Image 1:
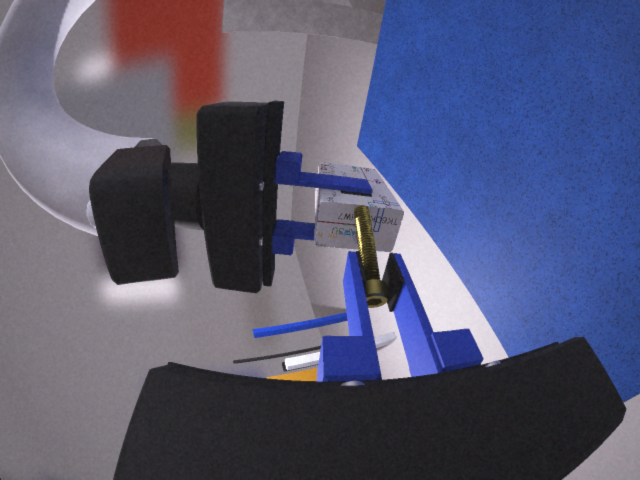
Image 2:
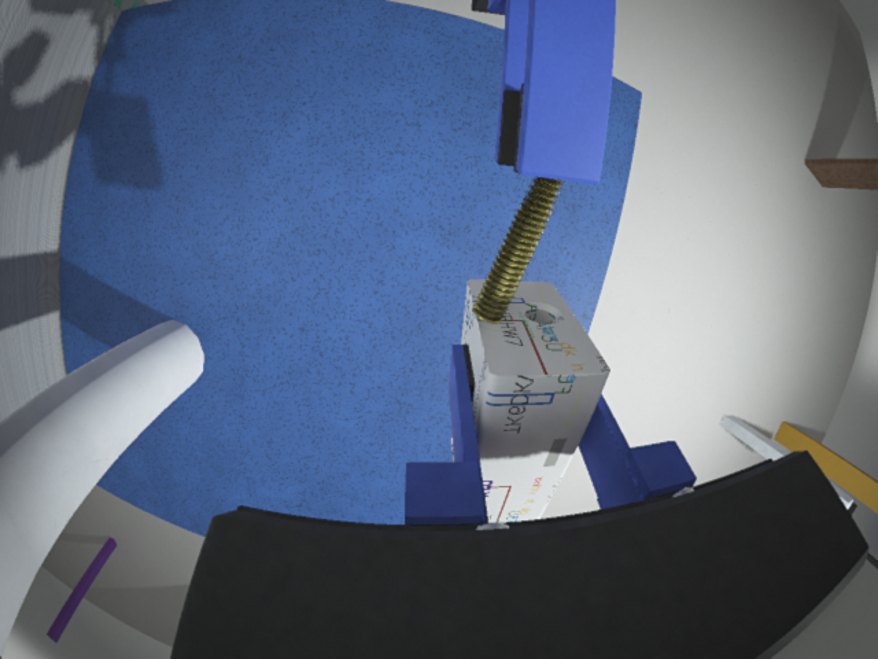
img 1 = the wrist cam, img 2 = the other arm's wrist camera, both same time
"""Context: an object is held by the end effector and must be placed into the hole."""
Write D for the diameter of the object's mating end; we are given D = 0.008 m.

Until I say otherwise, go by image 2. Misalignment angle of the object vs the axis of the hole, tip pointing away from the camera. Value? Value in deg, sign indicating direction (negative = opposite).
-6.0

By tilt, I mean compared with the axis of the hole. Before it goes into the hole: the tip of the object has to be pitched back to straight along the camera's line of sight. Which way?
Away from the lens

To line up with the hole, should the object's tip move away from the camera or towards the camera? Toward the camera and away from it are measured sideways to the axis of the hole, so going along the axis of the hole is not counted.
Away

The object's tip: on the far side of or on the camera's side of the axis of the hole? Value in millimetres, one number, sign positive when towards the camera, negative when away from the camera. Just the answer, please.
8.7

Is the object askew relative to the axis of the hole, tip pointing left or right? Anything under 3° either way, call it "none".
Left

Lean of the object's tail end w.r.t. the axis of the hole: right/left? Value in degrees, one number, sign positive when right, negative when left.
16.1

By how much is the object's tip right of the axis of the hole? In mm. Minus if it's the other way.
-13.7

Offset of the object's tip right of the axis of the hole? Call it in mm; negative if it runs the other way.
-13.7
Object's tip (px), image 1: [361, 210]
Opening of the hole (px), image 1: [362, 235]
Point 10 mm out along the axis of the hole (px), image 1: [366, 246]
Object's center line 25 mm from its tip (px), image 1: [367, 249]
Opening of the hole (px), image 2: [541, 312]
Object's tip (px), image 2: [486, 315]
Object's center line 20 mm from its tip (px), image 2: [521, 241]
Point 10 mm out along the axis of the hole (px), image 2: [548, 278]
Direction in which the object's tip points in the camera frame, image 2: [-0.35, 0.83, 0.44]
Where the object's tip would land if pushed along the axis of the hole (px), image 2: [485, 319]
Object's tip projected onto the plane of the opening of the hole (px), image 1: [361, 209]
